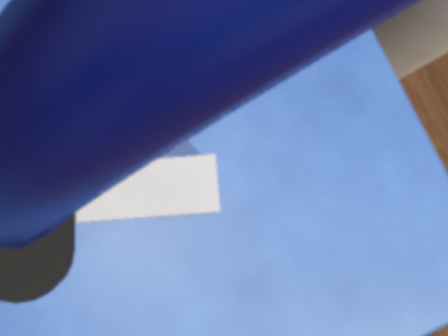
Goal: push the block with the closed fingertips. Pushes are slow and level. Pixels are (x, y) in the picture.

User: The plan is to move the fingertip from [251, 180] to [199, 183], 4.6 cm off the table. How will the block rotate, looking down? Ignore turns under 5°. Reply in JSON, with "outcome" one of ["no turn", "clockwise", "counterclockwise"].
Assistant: {"outcome": "no turn"}
